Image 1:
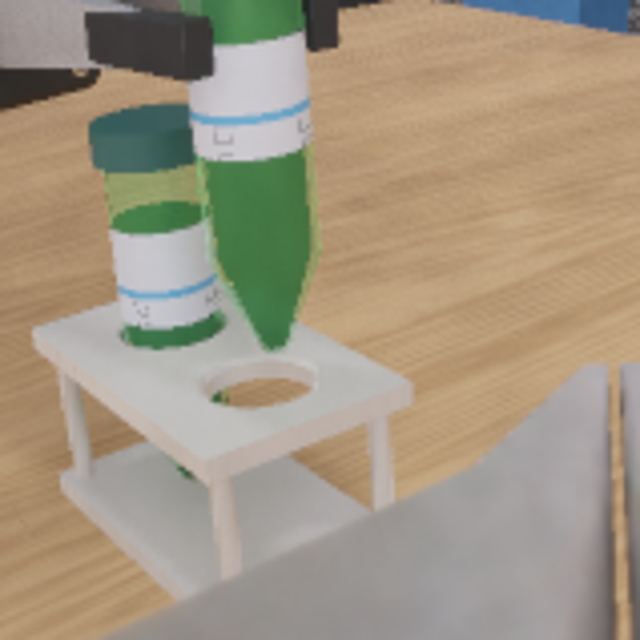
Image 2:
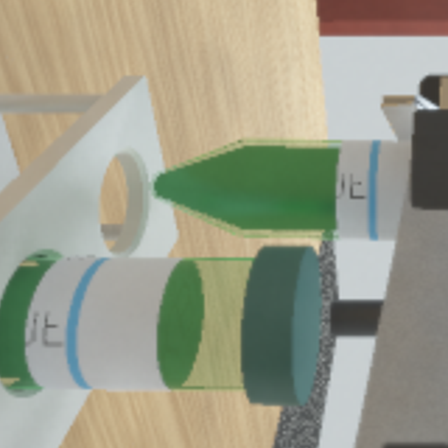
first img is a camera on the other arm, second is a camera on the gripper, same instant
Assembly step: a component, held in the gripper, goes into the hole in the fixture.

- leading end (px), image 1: (275, 347)
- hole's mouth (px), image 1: (259, 379)
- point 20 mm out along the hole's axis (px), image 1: (250, 294)
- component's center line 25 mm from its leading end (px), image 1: (263, 238)
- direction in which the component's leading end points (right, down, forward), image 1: [0.01, 0.88, 0.48]
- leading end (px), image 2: (155, 185)
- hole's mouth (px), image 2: (126, 202)
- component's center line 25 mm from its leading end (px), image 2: (257, 187)
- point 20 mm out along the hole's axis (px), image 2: (208, 202)
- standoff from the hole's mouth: 0.71 cm
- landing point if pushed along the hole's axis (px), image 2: (126, 185)
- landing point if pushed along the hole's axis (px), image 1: (278, 377)
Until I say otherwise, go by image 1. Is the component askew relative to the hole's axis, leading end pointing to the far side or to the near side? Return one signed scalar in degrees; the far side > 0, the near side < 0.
+1
